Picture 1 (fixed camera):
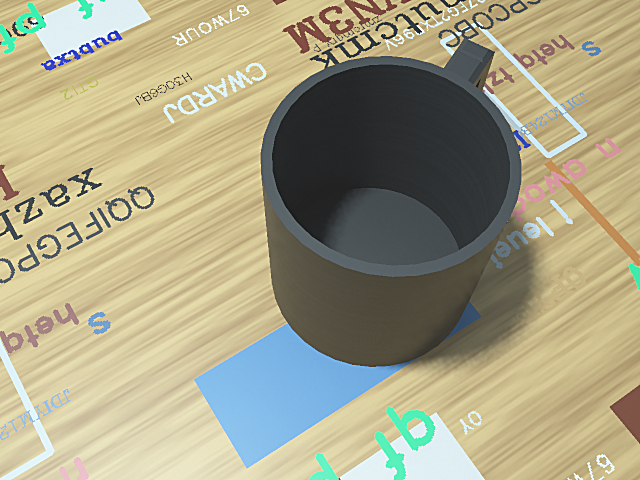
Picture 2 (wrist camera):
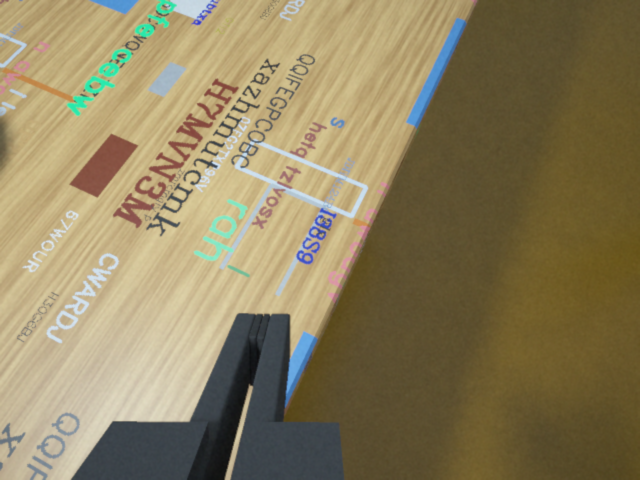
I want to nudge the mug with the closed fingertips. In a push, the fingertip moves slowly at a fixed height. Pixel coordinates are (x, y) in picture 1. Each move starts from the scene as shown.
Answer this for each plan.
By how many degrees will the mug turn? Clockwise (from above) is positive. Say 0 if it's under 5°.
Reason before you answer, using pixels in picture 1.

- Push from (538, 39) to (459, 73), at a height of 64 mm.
Center of mass: (386, 218)
Looking along the push, its line passes 25 mm right of the center of mass.
Pushing on the right turns it counterclockwise.
Answer: -12

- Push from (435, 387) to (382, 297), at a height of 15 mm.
Center of mass: (386, 218)
Looking along the push, its line passes 11 mm left of the center of mass.
Pushing on the left turns it clockwise.
Answer: 11

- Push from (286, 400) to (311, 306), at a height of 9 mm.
Center of mass: (386, 218)
Looking along the push, its line passes 20 mm left of the center of mass.
Pushing on the left turns it clockwise.
Answer: 7
